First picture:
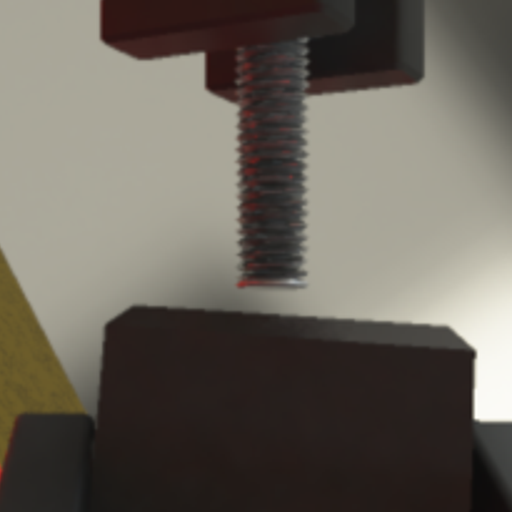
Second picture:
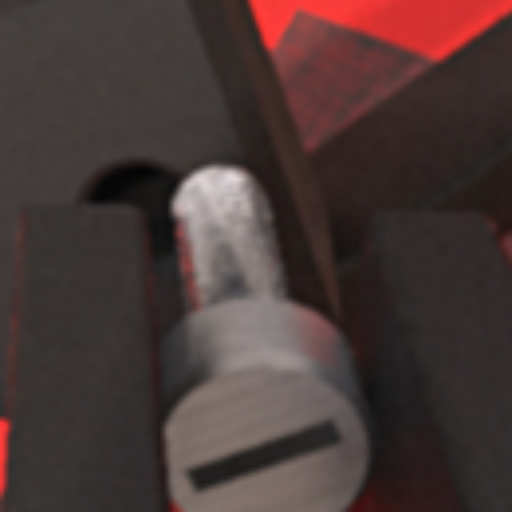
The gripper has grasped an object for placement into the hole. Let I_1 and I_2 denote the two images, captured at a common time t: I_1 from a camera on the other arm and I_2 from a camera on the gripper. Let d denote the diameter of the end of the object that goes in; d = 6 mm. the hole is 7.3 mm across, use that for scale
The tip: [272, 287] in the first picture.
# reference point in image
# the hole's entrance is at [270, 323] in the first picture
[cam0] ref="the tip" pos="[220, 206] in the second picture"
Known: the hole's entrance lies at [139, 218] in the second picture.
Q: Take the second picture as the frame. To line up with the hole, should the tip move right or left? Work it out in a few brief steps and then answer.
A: Tip at [220, 206], hole at [139, 218]
Gap along the axis ≈ 2.3 mm
Pushed straight in, it lands at [221, 192]
Its miss has a component of 80.0 px right
Scale that way ≈ 15.37 px/mm
Offset = 80.0 / 15.37 = 5.2 mm
Final answer: left
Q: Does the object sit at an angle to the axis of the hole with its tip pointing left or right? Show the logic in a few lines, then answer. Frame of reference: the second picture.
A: Tip at [220, 206]
20 mm back along its center line: [250, 377]
If it were straight, that would be at [218, 364]
The difference has a component of 32.5 px right
At about 19.06 px/mm, that's 32.5 / 19.06 = 1.7 mm
Its rear end leans asin(1.7 / 20) = 5° that way, so its tip points left
Final answer: left
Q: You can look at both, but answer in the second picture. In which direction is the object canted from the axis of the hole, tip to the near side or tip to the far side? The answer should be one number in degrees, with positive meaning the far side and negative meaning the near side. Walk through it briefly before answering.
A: If it were straight, the object would be seen about 24° from end-on
It's seen about 27° from end-on
Its rear end leans 27 - 24 = 3° to the far side, so its tip points to the near side
Final answer: -3
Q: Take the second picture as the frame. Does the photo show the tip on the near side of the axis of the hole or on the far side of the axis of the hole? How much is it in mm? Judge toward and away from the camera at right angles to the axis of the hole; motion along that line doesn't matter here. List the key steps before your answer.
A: The second picture: tip at [220, 206], hole at [139, 218]
The first picture: tip at [272, 287], hole at [270, 323]
Let g be the gap along the axis, d the offset away from the second picture's camera, and s the offset to the right in the second picture
s ≈ 5.2 mm
In the second picture it looks -1.4 mm out along the axis: 0.42 g + 0.9 d - 0.05 s = -1.4
In the first picture it looks 2.8 mm out along the axis: 1.0 g - 0.04 d + 0.08 s = 2.8
Solving: g = 2.3 mm, d = -2.3 mm
Final answer: near side, 2.3 mm
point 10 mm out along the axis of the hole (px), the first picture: [278, 208]
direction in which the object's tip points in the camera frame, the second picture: [0.05, -0.34, 0.94]
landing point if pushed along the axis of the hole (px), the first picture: [270, 316]
